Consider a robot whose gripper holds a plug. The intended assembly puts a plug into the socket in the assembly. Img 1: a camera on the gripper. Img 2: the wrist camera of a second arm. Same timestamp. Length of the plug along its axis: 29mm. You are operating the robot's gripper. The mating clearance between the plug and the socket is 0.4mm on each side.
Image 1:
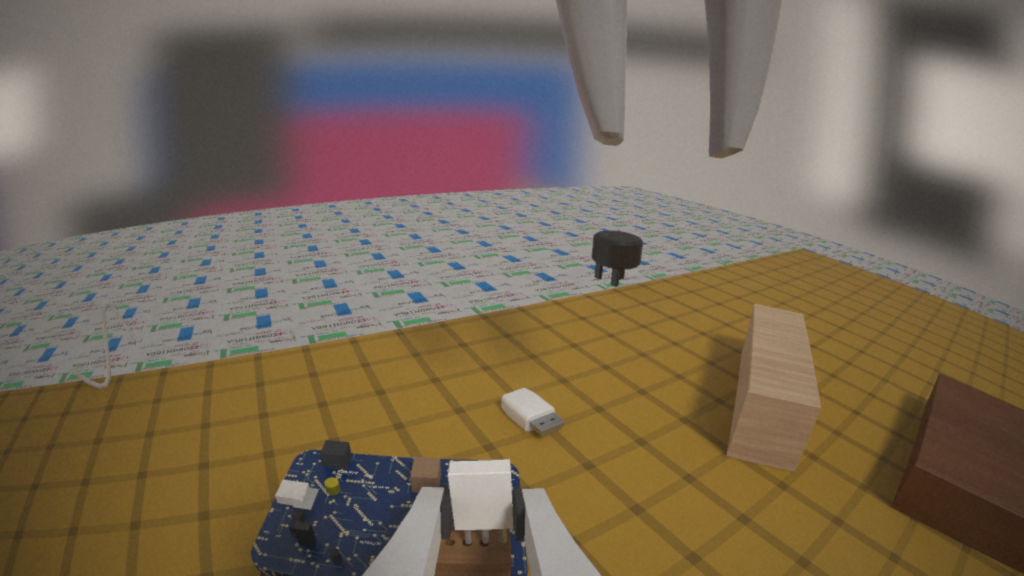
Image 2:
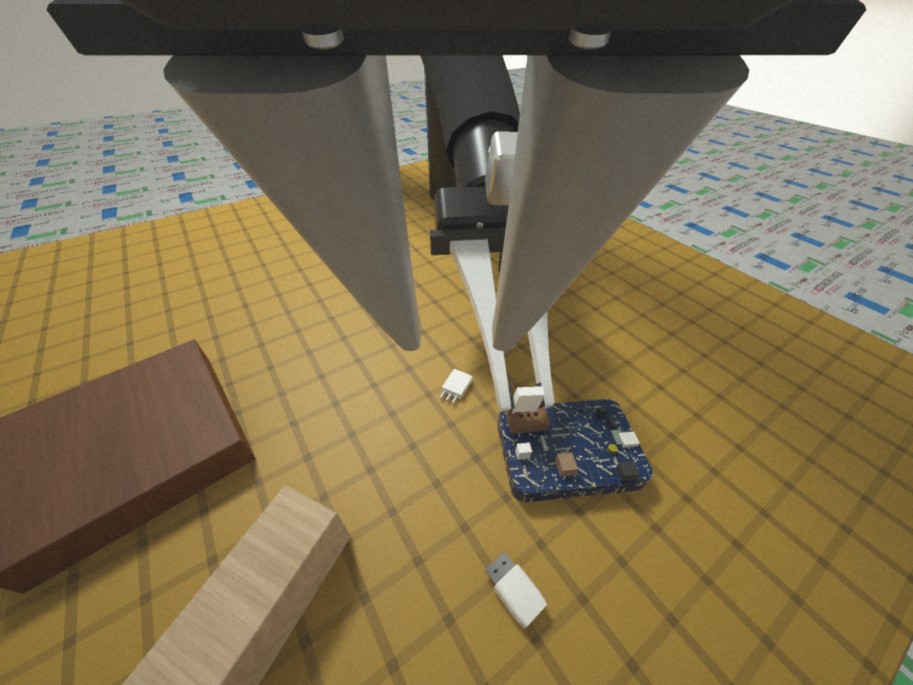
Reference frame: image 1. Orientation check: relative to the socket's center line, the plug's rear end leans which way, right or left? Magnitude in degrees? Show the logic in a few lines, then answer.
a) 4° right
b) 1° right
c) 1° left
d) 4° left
Leading end at (485, 541)
20 mm back along its center line: (481, 491)
If it were straight, that would be at (486, 496)
The difference has a component of 4.8 px left
At about 3.71 px/mm, that's 4.8 / 3.71 = 1.3 mm
Its rear end leans asin(1.3 / 20) = 4° that way, so its leading end points right
So: d
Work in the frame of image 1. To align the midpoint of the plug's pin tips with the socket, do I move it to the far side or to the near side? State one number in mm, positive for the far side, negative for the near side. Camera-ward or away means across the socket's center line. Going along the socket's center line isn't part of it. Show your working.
Image 1: leading end at (485, 541), socket at (466, 542)
Image 2: leading end at (520, 413), socket at (528, 414)
Let g be the gap along the axis, d the offset away from image 1's camera, and s the offset to the right in image 1
s ≈ 5.6 mm
In image 1 it looks 0.2 mm out along the axis: 0.62 g + 0.78 d - 0.02 s = 0.2
In image 2 it looks -0.5 mm out along the axis: 0.58 g - 0.72 d - 0.38 s = -0.5
Solving: g = 1.7 mm, d = -0.9 mm
So: 0.9
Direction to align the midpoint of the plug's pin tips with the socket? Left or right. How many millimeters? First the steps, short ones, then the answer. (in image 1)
Leading end at (485, 541), socket at (466, 542)
Gap along the axis ≈ 1.7 mm
Pushed straight in, it lands at (485, 544)
Its miss has a component of 18.9 px right
Scale that way ≈ 3.37 px/mm
Offset = 18.9 / 3.37 = 5.6 mm
So: 5.6 mm left
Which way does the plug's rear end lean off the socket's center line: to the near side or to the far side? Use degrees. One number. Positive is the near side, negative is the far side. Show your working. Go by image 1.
If it were straight, the plug would be seen about 38° from end-on
It's seen about 45° from end-on
Its rear end leans 45 - 38 = 7° to the far side, so its leading end points to the near side
So: -7
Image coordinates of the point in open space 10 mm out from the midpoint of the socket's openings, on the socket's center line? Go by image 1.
(466, 521)
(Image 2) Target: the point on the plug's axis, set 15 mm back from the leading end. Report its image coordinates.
(525, 402)
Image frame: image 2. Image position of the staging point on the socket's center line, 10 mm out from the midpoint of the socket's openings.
(531, 406)
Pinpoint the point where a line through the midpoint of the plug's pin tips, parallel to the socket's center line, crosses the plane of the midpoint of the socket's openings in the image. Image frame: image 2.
(520, 414)
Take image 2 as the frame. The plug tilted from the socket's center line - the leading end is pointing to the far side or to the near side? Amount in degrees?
4° to the far side
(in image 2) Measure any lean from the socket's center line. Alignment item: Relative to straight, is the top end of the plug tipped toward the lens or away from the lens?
The top end is tipped 4° toward the lens.
